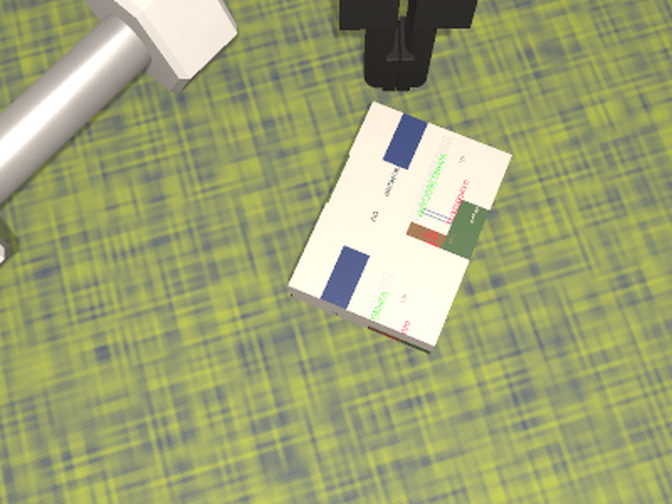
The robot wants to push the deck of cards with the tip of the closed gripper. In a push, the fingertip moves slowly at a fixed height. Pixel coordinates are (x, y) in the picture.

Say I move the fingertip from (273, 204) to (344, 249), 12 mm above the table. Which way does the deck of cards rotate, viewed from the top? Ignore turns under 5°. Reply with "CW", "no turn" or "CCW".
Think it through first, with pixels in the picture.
In the picture, it goes mostly right.
The center of mass is at (400, 226).
The push's line passes below the center of mass.
Pushing right, below the center of mass, turns it counterclockwise.
Answer: CCW
